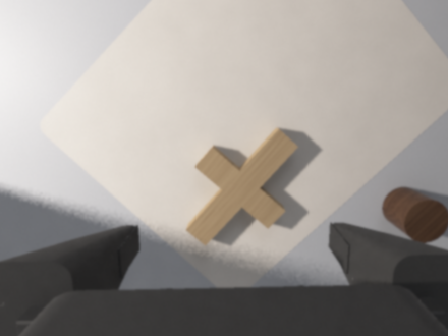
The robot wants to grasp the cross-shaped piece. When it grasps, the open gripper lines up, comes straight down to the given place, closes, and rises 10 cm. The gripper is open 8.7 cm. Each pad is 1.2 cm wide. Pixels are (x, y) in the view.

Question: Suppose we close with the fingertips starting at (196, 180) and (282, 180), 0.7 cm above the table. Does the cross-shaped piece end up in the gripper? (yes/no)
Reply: yes
